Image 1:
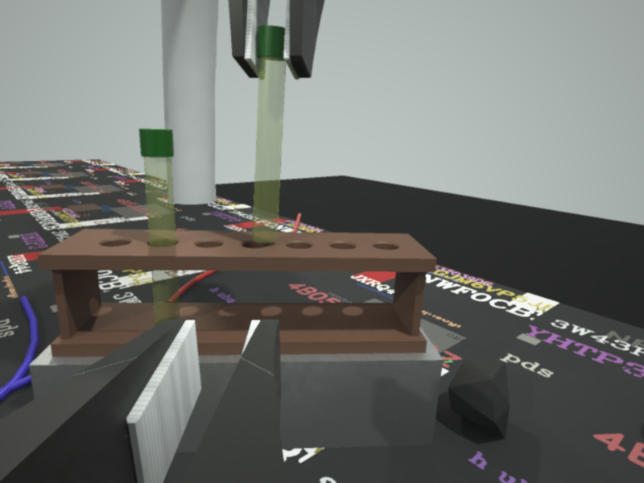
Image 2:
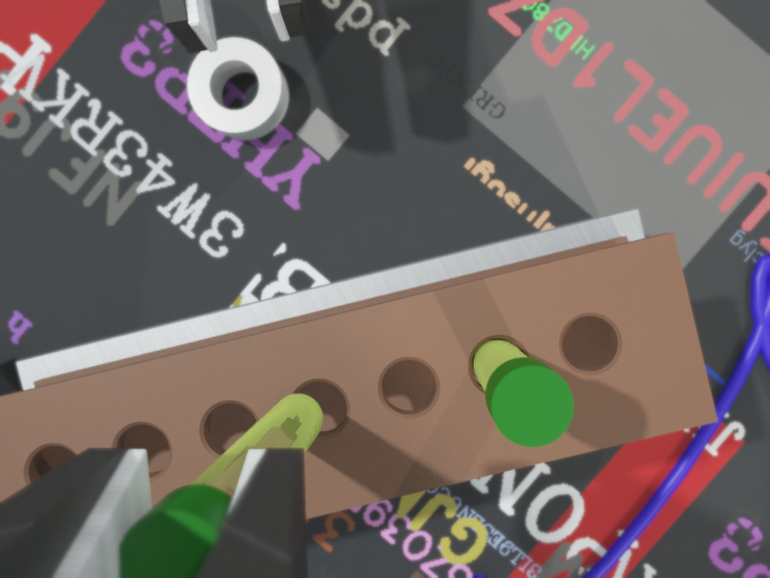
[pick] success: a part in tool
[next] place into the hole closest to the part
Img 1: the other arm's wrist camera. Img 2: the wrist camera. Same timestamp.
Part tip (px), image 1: (264, 240)
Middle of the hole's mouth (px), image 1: (254, 243)
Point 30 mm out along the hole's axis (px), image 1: (254, 163)
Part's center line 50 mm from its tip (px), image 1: (270, 102)
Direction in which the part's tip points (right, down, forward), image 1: [-0.08, 0.96, 0.27]
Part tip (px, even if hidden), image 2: (298, 417)
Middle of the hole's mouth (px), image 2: (319, 409)
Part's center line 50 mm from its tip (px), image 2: (231, 496)
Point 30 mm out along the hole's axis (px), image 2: (298, 446)
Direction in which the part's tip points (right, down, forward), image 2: [0.06, -0.04, 1.00]
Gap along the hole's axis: 1.3 mm
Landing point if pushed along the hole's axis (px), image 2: (299, 416)
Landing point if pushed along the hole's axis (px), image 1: (264, 243)

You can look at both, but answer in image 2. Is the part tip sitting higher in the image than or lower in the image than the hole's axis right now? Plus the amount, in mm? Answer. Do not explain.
Lower, 1.3 mm

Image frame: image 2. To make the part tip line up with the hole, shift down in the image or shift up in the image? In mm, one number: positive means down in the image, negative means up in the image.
-1.3

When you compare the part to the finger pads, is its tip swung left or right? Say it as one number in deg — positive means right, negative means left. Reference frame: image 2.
4

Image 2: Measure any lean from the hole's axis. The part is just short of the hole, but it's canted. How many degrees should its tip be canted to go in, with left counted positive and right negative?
+2°

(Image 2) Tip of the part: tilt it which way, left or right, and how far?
2° to the left

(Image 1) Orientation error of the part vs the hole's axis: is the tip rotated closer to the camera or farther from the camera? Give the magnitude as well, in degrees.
Farther, 1°

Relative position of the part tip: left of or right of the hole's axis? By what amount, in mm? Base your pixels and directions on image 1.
Right, 3.8 mm

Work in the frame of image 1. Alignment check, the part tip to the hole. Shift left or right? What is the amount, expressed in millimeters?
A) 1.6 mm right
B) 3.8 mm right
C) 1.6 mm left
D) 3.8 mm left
D
